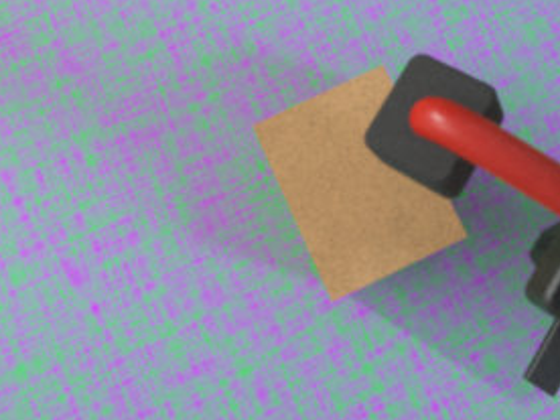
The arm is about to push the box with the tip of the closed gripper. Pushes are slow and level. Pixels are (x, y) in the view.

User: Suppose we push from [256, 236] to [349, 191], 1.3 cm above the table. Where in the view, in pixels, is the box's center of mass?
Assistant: [357, 183]

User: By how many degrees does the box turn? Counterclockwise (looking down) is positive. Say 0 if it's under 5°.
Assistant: 0
